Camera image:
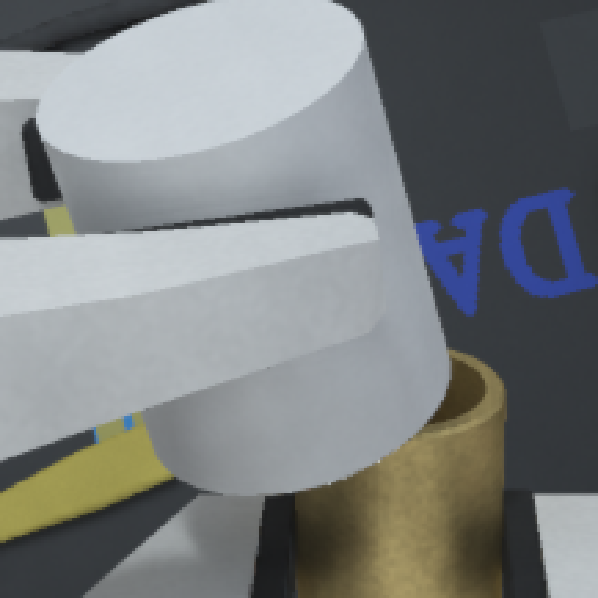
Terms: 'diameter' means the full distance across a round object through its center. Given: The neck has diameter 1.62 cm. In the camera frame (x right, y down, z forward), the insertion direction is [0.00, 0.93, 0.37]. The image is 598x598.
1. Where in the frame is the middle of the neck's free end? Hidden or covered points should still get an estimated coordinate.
(399, 386)

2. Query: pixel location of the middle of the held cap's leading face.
(301, 398)

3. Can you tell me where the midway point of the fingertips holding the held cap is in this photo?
(358, 177)

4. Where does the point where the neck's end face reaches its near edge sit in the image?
(401, 436)

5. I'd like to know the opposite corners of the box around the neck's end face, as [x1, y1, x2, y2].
[293, 341, 505, 436]

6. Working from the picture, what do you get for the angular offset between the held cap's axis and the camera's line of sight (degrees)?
56°

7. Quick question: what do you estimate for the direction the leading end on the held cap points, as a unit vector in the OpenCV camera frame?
[0.23, 0.84, 0.50]

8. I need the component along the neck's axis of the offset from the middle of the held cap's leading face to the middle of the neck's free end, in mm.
3.1 mm

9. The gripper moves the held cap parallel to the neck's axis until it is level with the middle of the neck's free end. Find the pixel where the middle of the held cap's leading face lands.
(301, 436)

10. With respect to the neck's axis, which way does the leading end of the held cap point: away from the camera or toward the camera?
away

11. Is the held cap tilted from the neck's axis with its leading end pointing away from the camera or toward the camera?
away

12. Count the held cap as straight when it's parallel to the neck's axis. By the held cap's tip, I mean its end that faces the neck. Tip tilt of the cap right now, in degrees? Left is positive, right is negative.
-13°

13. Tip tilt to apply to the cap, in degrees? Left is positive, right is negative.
+13°

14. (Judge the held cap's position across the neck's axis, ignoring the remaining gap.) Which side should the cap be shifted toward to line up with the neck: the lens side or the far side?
the far side

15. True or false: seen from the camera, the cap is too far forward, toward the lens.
True
